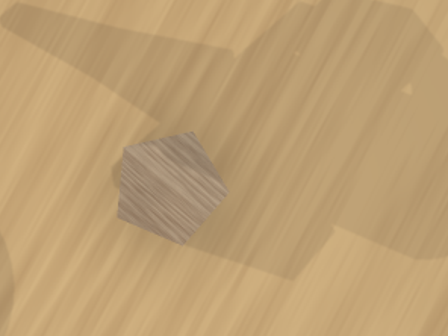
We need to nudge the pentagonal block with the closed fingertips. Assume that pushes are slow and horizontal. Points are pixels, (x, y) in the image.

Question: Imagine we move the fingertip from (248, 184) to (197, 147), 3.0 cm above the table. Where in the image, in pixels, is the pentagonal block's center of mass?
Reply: (168, 189)

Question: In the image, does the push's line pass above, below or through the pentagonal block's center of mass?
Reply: Above it

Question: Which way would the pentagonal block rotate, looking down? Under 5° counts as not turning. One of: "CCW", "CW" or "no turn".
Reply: CCW
